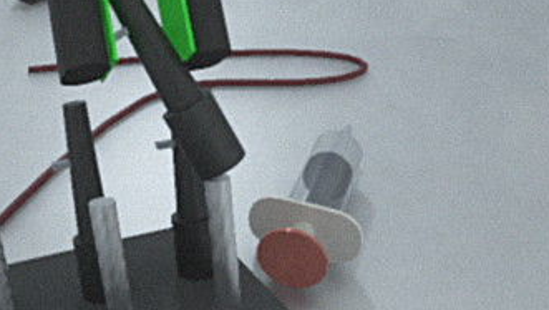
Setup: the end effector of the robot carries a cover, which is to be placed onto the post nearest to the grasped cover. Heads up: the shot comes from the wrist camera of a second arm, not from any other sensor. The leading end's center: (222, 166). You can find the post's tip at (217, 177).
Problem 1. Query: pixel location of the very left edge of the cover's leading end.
(199, 178)
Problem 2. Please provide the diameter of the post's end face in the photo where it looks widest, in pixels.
26 px
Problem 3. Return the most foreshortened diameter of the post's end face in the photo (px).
8 px
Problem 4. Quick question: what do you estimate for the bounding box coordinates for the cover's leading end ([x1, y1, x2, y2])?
[199, 151, 246, 181]
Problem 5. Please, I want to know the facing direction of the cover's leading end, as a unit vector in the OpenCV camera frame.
[0.47, 0.78, 0.41]
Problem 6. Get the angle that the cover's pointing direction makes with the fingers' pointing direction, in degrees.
28.8°
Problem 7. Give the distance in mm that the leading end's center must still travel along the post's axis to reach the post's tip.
2.6 mm
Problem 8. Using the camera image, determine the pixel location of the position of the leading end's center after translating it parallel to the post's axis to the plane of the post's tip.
(223, 176)
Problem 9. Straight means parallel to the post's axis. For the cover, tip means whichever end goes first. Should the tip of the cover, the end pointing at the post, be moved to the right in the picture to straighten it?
No
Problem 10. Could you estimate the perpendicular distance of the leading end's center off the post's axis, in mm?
1.5 mm
